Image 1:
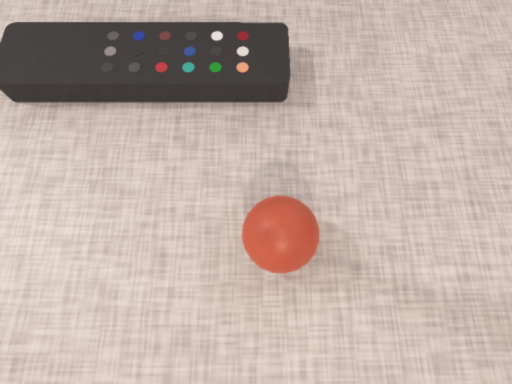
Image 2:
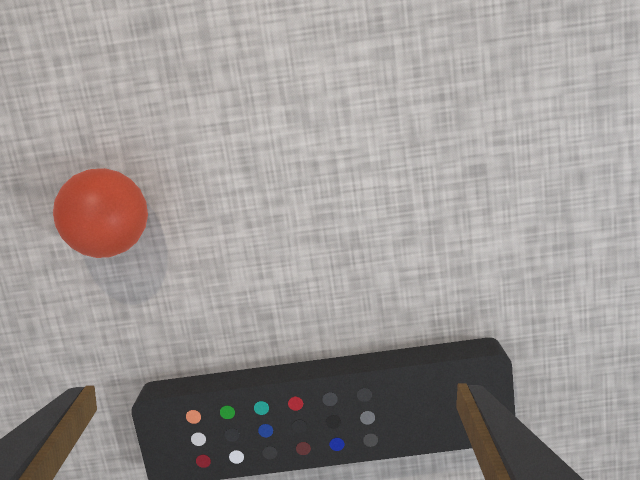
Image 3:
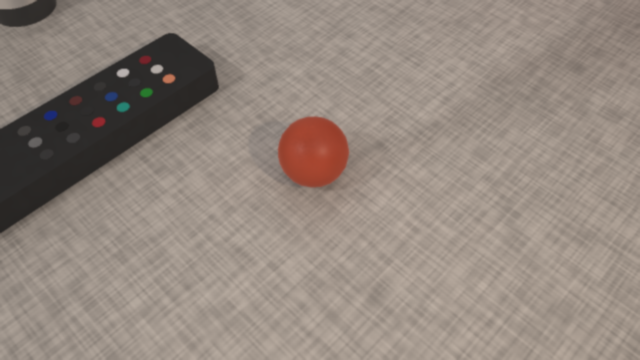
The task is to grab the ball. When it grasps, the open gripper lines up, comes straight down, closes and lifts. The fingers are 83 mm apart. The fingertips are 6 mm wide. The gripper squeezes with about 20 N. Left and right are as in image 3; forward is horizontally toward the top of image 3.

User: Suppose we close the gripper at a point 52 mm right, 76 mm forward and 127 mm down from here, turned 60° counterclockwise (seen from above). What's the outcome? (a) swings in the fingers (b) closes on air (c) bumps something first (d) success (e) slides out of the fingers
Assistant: c
